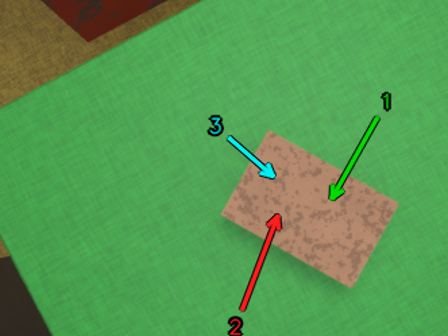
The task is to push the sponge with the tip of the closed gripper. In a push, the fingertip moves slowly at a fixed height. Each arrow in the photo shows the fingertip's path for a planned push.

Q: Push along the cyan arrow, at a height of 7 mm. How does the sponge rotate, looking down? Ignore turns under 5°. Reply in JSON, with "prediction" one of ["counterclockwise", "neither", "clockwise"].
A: {"prediction": "neither"}
